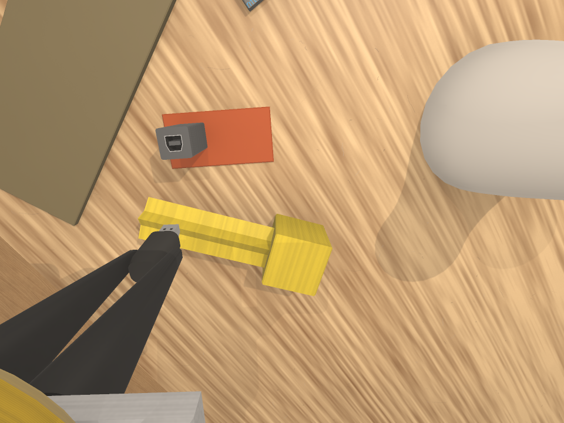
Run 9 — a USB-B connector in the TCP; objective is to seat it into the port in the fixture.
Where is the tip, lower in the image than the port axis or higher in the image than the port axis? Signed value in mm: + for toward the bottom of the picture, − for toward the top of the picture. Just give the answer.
43
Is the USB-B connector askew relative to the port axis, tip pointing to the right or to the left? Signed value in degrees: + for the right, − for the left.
-0.5
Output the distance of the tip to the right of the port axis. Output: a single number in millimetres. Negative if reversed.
1
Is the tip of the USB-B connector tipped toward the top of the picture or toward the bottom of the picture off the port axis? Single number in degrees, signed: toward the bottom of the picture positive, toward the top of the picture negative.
-4.1
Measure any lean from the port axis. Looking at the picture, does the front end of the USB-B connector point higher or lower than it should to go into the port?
higher
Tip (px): (172, 230)
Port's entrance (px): (174, 143)
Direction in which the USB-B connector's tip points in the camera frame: [-0.02, -0.41, 0.91]
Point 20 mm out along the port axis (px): (161, 148)
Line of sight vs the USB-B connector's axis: 32.1°
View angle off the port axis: 19.1°
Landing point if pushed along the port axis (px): (183, 216)
